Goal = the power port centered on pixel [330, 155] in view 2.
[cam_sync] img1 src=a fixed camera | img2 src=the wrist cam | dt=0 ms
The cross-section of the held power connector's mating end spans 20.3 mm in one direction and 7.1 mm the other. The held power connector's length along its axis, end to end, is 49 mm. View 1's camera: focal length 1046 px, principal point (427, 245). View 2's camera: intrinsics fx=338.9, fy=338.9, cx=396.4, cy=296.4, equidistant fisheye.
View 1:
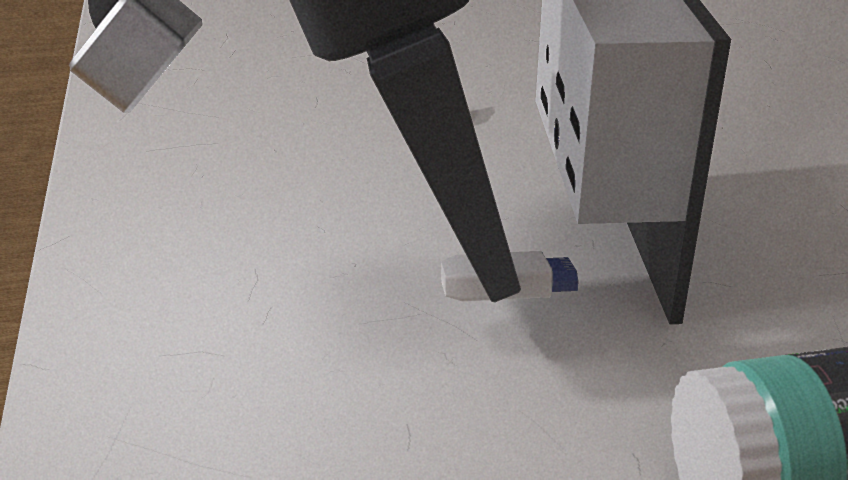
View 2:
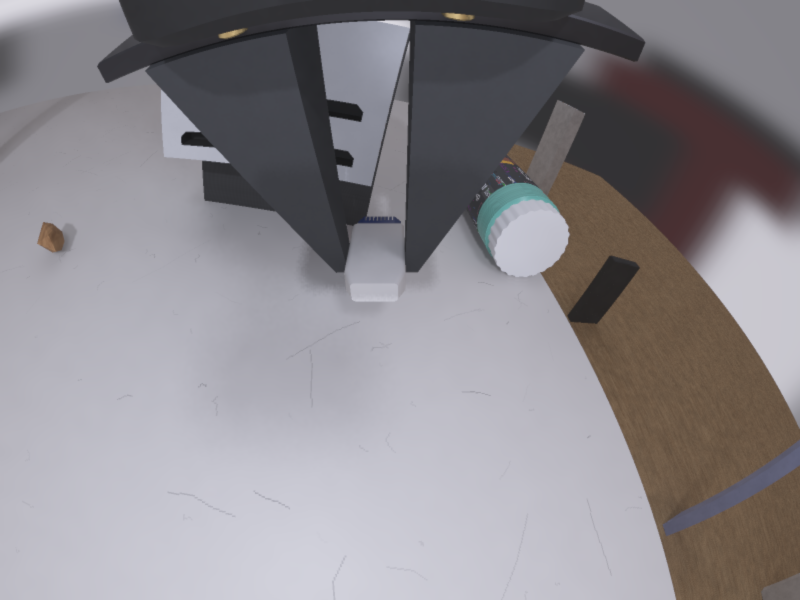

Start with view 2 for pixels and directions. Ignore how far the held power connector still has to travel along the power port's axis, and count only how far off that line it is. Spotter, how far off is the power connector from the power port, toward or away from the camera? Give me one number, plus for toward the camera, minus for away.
-24.6 mm

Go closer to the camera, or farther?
Closer.

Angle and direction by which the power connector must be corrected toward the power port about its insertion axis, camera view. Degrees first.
13° clockwise

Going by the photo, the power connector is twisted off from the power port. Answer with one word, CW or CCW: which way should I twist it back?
CW

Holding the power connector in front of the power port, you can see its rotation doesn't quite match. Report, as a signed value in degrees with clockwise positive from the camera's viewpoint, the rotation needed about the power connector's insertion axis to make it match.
+13 degrees

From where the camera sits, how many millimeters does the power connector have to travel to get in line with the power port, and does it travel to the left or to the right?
30.6 mm, to the left

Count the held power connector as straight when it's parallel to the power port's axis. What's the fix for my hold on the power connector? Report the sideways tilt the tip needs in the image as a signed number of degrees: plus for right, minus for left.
2°

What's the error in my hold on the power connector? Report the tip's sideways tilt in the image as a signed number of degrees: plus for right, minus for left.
-2°
